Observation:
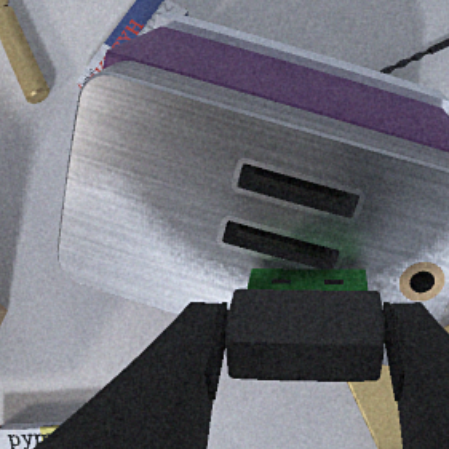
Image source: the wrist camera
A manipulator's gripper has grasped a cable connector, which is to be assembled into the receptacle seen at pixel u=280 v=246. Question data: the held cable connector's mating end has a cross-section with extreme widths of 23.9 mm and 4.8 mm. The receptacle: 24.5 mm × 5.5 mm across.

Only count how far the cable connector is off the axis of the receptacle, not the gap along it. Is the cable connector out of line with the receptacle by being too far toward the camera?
No
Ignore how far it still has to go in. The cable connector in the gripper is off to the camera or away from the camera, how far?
Away from the camera, 5.8 mm.
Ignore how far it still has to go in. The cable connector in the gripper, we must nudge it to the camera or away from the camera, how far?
To the camera, 5.8 mm.
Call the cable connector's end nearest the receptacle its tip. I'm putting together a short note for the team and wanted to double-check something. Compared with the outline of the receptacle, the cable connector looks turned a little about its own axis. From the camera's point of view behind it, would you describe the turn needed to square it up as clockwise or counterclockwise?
Clockwise
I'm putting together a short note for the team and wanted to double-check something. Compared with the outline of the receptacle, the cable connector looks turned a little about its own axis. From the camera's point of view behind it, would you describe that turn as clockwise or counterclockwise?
Counterclockwise
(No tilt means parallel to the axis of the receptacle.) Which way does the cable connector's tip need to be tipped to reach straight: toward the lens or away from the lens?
Toward the lens, by 2°.
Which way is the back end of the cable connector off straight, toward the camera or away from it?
Toward the camera, by 2°.
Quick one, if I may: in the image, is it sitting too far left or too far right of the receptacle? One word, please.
right
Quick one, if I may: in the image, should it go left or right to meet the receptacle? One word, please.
left
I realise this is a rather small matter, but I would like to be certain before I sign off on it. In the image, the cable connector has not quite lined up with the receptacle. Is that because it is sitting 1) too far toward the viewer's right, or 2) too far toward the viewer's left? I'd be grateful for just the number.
1
